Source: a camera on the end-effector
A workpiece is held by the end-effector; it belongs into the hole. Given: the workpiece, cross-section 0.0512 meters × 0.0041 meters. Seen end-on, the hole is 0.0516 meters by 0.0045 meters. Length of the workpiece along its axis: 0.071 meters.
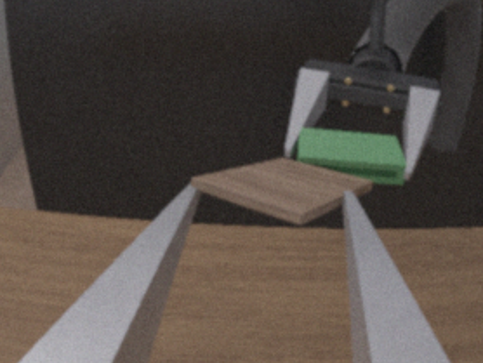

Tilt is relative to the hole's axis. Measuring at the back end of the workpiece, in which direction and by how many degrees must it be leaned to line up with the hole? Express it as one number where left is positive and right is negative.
-25°
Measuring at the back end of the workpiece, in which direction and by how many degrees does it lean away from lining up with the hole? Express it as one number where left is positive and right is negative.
+25°
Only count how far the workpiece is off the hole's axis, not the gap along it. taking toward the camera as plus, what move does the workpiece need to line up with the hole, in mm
-9.6 mm
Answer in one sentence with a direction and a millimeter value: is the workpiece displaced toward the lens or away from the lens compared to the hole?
It is displaced 9.6 mm toward the lens.
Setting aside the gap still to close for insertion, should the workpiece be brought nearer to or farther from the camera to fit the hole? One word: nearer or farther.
farther
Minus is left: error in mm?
-14.1 mm
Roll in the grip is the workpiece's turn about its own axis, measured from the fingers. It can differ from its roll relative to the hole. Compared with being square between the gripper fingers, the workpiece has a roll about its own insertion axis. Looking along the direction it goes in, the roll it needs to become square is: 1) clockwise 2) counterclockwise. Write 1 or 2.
2
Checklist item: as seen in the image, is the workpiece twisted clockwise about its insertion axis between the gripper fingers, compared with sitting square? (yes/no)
Yes
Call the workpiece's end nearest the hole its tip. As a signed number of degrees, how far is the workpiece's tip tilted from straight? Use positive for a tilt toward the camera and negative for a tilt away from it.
-23°
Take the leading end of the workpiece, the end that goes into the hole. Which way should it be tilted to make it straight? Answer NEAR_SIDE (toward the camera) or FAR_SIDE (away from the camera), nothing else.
NEAR_SIDE
